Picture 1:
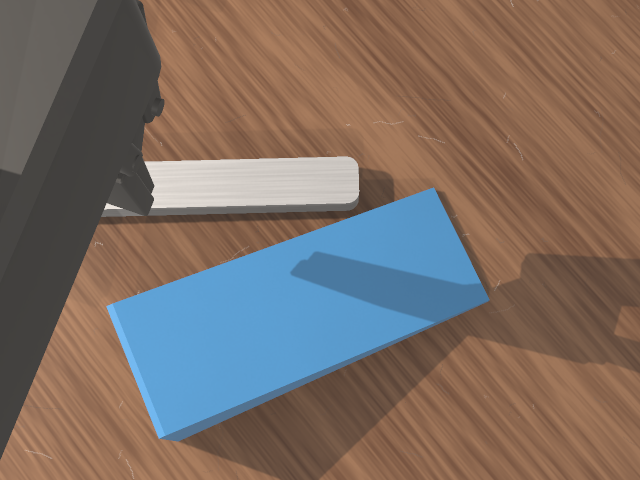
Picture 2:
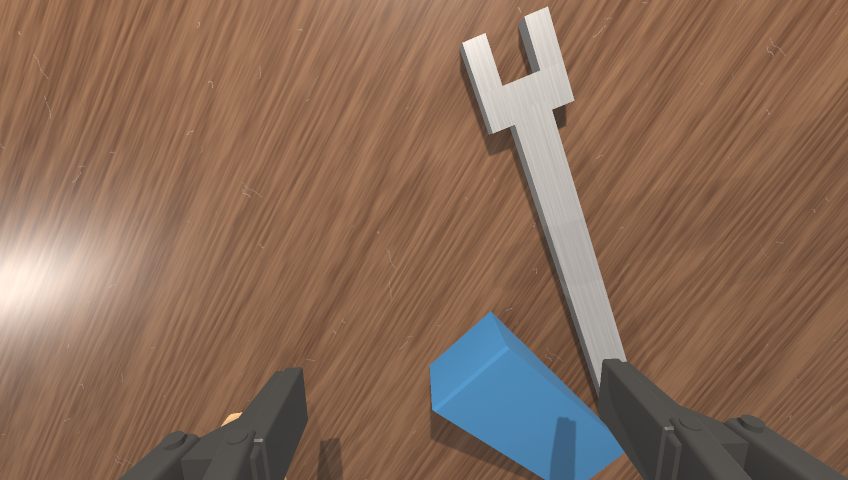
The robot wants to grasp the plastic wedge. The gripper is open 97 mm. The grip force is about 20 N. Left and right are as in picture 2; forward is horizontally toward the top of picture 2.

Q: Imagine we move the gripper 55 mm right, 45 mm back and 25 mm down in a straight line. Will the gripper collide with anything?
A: No.
